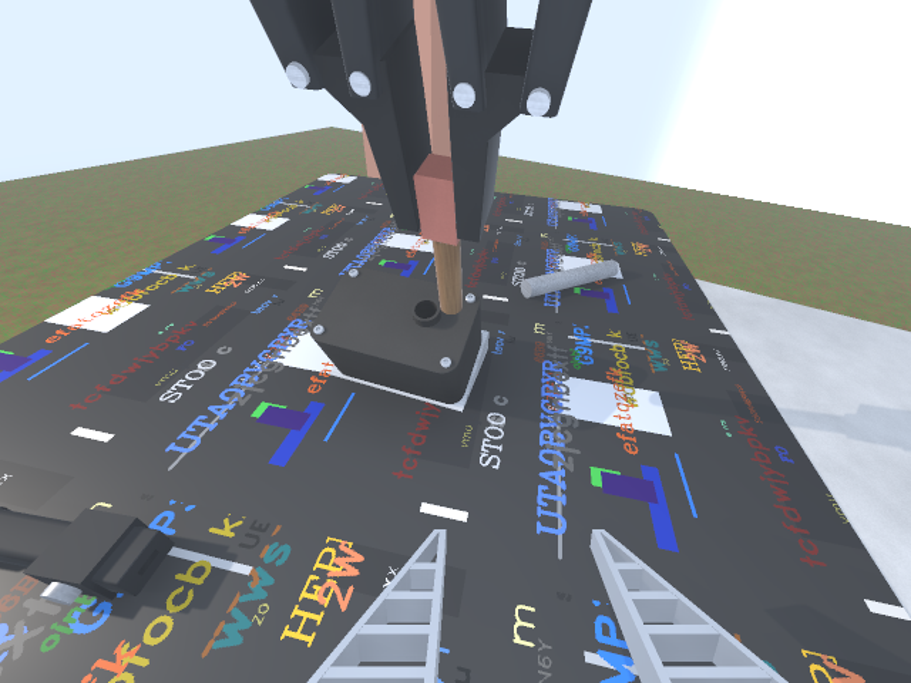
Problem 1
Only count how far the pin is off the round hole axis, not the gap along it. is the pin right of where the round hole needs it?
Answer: yes
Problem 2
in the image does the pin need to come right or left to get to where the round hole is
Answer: left
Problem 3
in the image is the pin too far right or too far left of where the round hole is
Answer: too far right
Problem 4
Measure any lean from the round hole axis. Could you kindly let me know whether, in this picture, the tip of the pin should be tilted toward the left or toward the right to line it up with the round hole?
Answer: The tip should be tilted toward the right.
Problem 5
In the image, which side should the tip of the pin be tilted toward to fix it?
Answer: Right
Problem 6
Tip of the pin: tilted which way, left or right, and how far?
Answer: 3° to the left
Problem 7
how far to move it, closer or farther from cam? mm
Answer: farther, 7 mm
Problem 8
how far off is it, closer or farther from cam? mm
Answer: closer, 7 mm
